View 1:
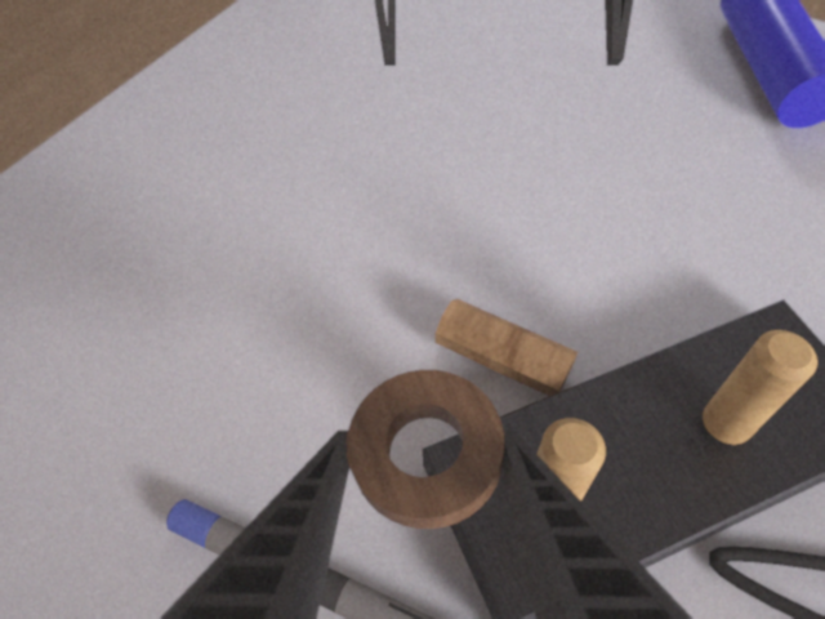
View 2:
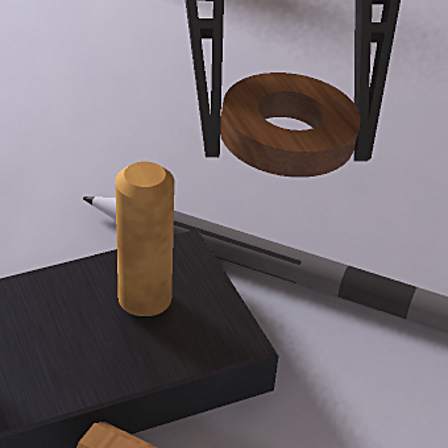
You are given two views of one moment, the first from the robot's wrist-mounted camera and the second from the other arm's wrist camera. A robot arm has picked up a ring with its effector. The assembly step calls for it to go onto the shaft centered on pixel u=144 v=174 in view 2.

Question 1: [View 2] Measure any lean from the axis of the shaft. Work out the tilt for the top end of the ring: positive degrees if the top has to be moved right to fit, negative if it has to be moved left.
-4°

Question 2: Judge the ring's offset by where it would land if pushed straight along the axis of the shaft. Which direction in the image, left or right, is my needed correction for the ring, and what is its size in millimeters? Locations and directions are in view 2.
Left, 31 mm

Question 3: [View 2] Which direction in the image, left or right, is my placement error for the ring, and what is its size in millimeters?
Right, 31 mm

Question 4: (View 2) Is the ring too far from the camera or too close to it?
Too far from the camera, by 6 mm.
